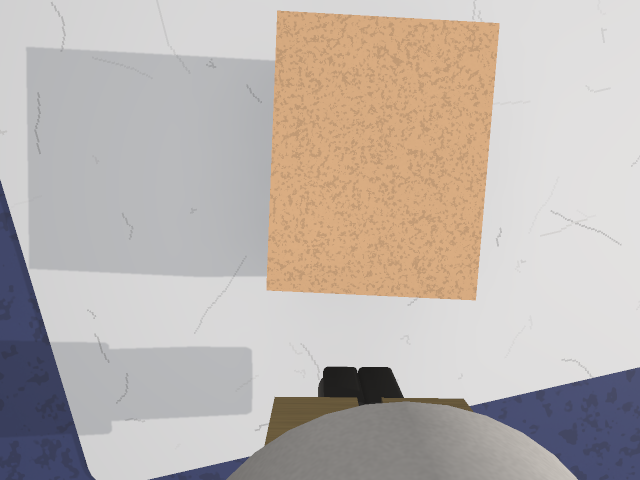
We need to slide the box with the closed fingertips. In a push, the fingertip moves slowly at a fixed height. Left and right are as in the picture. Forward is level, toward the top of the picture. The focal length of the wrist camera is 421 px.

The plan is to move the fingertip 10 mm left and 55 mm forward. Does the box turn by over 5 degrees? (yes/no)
yes

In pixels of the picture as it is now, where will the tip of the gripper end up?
(324, 232)

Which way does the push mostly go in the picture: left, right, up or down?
up

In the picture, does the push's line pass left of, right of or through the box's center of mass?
Left of it
